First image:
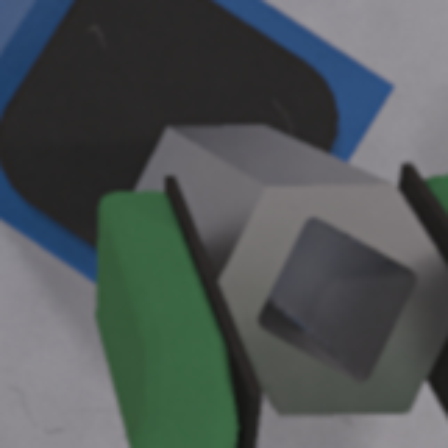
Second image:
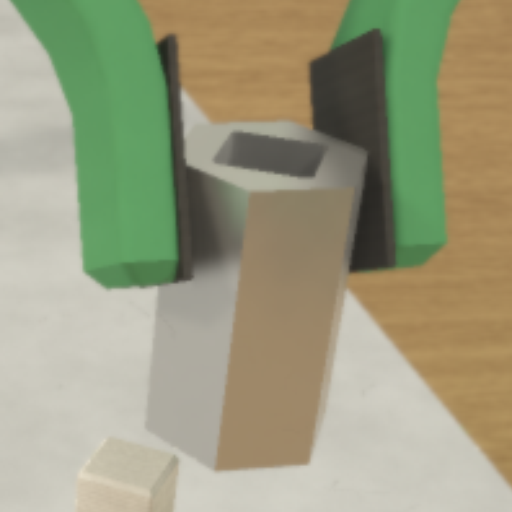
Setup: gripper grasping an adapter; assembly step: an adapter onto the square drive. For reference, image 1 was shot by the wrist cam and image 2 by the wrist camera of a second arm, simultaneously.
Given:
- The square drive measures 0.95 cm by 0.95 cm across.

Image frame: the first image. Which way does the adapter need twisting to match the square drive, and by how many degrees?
Clockwise, 5.0°
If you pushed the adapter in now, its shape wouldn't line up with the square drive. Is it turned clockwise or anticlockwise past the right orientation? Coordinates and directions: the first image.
It's turned anticlockwise past it.
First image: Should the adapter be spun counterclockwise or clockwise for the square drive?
Clockwise
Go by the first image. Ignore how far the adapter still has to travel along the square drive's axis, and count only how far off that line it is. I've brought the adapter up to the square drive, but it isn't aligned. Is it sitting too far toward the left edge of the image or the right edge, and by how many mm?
The left edge, 10 mm
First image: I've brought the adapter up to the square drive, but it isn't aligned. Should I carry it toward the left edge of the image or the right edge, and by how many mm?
The right edge, 10 mm
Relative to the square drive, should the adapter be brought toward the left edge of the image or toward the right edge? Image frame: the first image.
It should be brought toward the right edge.
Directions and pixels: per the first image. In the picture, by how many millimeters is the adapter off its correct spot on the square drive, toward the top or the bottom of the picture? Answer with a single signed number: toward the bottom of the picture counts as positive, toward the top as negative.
-7 mm
